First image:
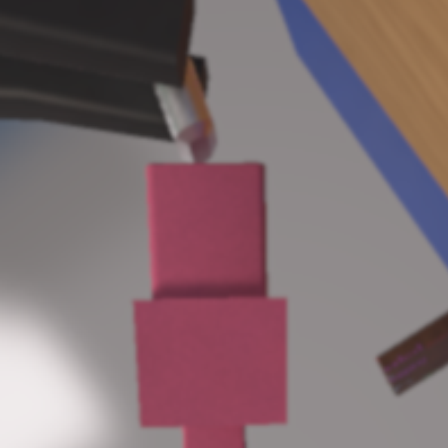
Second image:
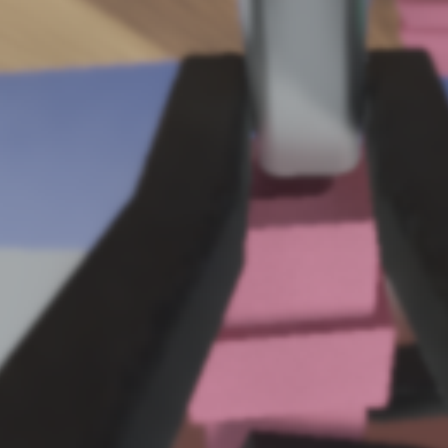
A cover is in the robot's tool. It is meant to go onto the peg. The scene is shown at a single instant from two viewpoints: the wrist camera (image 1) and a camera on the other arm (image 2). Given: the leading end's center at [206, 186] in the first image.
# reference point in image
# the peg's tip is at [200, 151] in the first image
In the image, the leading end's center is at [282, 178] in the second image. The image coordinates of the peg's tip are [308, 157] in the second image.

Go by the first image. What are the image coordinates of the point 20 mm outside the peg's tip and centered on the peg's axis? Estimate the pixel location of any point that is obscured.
[247, 275]

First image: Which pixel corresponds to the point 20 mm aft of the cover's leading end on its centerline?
[210, 314]

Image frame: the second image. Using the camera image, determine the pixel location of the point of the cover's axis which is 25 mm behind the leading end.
[283, 299]

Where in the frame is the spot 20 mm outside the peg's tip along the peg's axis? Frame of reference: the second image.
[310, 219]

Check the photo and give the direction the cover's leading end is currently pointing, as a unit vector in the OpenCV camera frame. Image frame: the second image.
[0.03, -0.76, -0.64]

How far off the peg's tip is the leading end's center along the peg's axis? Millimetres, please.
4.0 mm

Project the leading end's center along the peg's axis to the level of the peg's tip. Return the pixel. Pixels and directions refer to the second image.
[281, 165]

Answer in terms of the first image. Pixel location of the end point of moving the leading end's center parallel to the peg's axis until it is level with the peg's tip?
[197, 161]

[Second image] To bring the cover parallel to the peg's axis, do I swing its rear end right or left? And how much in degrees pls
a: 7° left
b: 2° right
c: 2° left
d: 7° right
b

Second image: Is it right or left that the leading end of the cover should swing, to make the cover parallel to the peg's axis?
left

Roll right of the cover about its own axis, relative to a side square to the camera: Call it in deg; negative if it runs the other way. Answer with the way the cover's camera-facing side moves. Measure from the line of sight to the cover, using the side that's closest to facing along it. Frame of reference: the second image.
4

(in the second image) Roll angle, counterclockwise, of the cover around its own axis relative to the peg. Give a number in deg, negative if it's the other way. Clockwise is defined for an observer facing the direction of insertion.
-4

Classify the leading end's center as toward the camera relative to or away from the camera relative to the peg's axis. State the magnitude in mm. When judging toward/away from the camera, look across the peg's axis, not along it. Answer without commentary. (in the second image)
toward, 0.9 mm

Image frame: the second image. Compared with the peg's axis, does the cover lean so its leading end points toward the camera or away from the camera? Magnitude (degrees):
away, 20°

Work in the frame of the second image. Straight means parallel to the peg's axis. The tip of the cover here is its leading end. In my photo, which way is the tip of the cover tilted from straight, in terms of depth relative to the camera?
Away from the camera

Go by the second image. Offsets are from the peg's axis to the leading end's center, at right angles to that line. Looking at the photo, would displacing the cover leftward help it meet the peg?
No

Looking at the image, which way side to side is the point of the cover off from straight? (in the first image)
Right

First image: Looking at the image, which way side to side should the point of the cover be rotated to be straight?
Left
